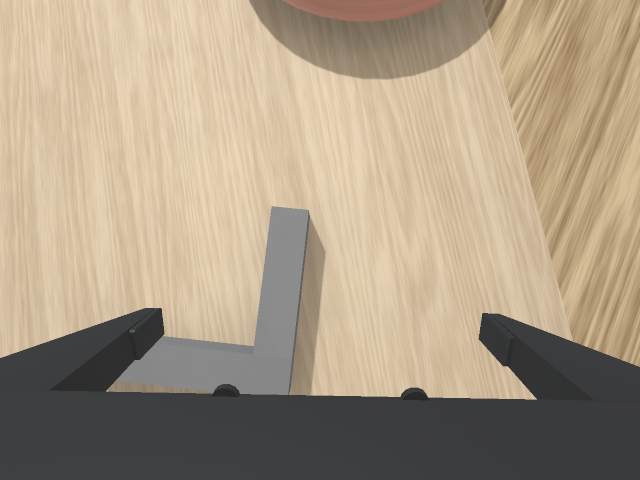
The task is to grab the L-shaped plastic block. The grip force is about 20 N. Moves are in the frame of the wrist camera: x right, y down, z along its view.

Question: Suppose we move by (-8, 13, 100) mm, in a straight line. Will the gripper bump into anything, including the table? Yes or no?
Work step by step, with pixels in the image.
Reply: Path of the gripper's tip: (321, 323) to (308, 301)
Height above the table: 108 mm to 7 mm
Nothing is in the way.
Answer: No

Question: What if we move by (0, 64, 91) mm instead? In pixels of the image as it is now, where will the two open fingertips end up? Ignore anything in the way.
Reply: (235, 381) and (405, 385)

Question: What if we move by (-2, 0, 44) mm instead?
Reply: (205, 297) and (428, 300)
